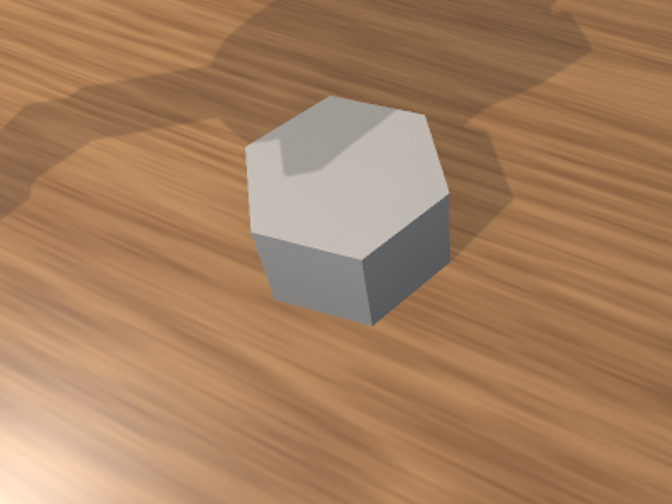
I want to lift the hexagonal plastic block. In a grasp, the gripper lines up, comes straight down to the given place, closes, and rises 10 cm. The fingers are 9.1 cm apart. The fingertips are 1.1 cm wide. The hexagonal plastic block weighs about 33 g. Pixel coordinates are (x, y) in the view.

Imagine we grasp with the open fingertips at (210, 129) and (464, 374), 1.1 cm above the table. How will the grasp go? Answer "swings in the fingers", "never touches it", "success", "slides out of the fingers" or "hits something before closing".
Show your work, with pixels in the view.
Way in: clear.
The fingers overlap it by 1.5 cm from their tips.
Width at the pads: 3.9 cm
Once gripped, the pads press on it head-on.
Weight: about 33 g
Center of mass: (350, 206), 0.9 cm horizontally from the middle of where it's gripped
The pads can hold that.
Answer: success
